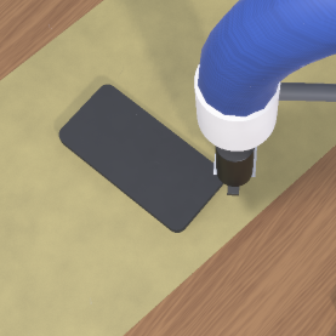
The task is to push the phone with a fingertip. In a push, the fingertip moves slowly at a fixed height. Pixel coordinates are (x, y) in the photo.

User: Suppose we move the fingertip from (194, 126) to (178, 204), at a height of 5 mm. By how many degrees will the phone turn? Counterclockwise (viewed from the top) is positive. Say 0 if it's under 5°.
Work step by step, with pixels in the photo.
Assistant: In the photo, it goes mostly down.
The center of mass is at (141, 156).
The push's line passes right of the center of mass.
Pushing down, right of the center of mass, turns it clockwise.
Answer: -33
